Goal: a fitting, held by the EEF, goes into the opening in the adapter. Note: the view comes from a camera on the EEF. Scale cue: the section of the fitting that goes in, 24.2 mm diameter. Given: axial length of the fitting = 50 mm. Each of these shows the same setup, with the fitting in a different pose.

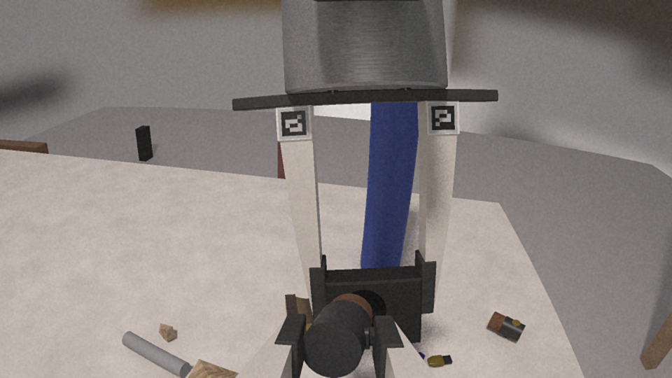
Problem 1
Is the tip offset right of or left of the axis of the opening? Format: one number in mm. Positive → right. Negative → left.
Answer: -6.9
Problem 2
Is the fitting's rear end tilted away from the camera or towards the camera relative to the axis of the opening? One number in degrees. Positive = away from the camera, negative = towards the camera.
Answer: -7
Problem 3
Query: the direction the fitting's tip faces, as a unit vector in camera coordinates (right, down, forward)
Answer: [0.19, 0.04, 0.98]

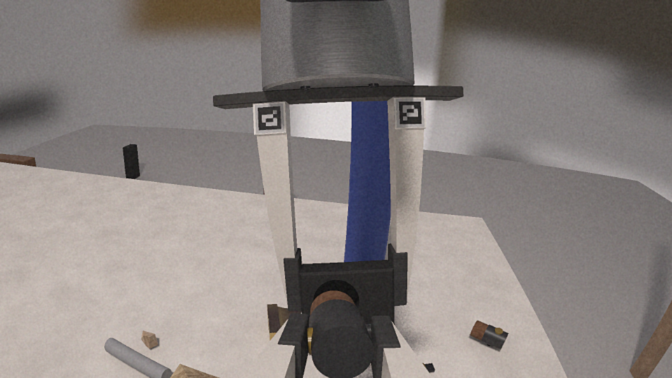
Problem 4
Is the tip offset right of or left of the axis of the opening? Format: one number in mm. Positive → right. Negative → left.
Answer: -1.9
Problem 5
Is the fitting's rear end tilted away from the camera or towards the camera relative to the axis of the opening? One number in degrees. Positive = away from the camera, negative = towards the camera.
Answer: 1
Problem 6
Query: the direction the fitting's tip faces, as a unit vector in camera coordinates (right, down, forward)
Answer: [-0.09, -0.02, 1.00]

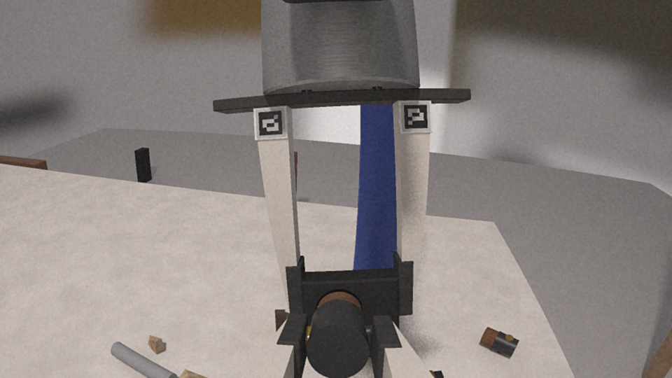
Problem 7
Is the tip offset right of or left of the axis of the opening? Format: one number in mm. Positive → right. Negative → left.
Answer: 0.0
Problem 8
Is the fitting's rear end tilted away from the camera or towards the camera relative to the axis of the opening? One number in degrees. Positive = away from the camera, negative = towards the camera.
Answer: 0
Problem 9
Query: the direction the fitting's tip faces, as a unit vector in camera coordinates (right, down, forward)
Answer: [0.02, 0.01, 1.00]
